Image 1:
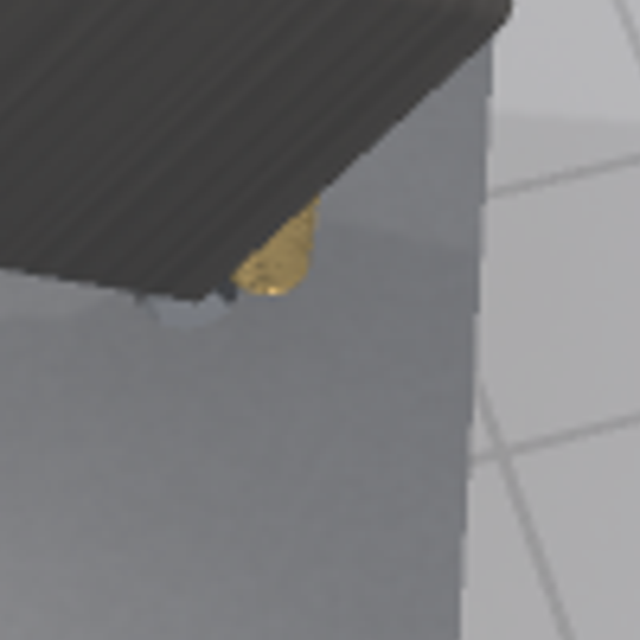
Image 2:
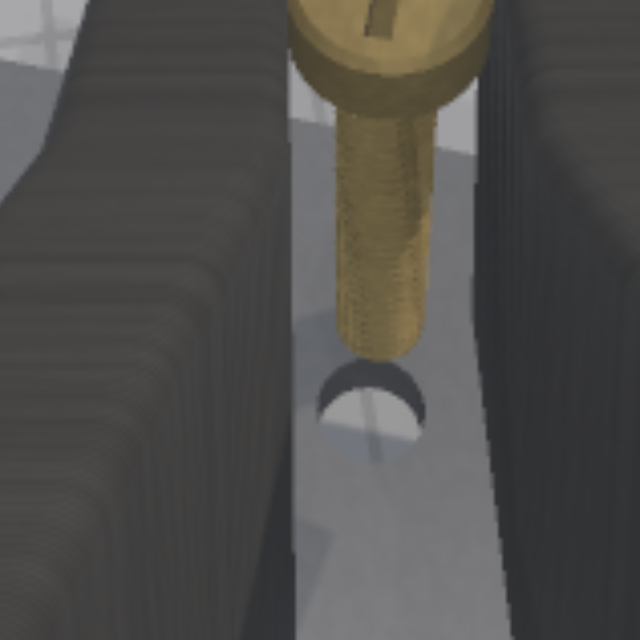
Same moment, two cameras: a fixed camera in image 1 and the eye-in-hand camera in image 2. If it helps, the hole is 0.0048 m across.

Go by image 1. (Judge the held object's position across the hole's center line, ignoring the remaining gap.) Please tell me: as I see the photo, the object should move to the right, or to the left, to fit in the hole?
To the left
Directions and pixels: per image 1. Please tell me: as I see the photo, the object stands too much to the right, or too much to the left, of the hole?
Too much to the right
